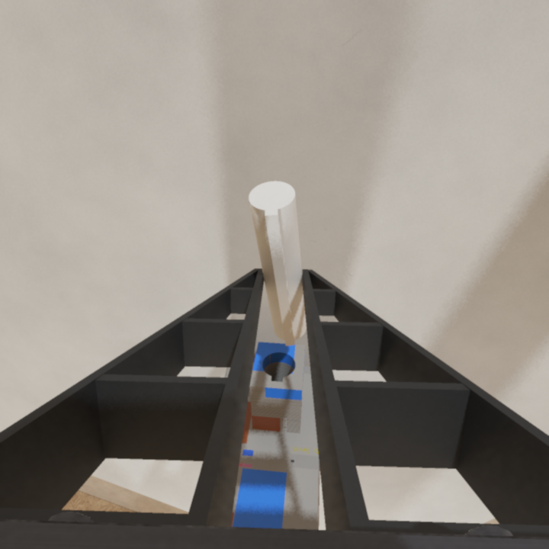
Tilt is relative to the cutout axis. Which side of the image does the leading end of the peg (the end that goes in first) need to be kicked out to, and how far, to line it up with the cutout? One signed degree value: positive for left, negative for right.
5°
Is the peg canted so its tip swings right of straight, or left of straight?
Right
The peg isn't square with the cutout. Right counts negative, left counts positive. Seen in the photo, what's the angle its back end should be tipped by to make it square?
-5°
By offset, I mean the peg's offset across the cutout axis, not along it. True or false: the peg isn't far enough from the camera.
True
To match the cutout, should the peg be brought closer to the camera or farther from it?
Farther
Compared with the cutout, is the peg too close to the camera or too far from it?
Too close
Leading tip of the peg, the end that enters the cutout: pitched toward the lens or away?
Away
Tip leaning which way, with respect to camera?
Away from the camera.
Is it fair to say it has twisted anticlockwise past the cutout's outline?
Yes
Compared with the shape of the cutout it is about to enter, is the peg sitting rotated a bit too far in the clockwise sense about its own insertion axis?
No
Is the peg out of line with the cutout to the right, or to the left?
right
